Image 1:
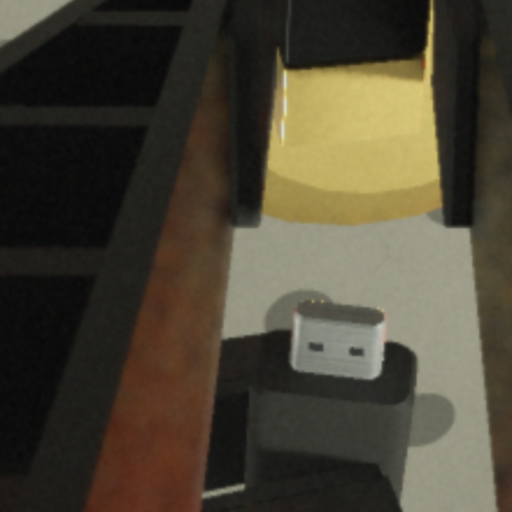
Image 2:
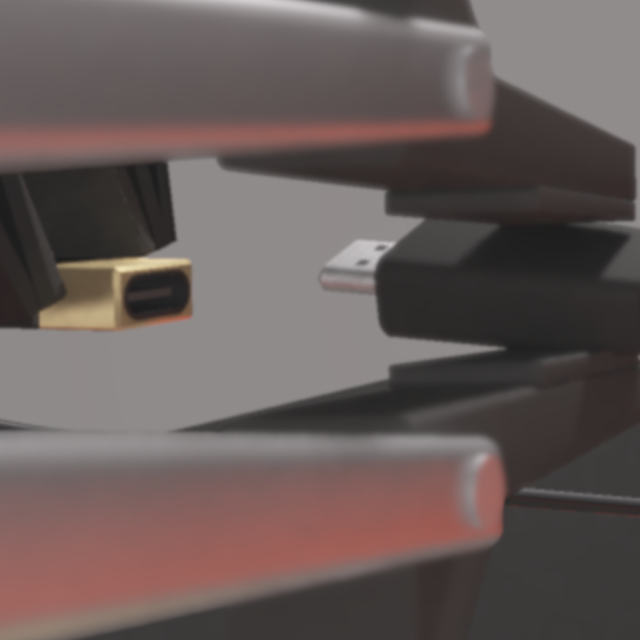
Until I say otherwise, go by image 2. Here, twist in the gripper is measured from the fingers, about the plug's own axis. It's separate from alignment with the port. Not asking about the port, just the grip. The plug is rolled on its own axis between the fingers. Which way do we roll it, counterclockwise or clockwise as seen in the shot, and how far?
Clockwise, 23°

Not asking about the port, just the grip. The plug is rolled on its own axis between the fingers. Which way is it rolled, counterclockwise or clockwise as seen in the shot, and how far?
Counterclockwise, 23°

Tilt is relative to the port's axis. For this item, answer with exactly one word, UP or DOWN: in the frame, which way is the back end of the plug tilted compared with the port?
DOWN

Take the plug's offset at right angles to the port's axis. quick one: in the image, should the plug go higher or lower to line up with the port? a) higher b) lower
b

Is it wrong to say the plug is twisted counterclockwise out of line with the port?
No

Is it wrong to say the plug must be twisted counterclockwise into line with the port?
Yes
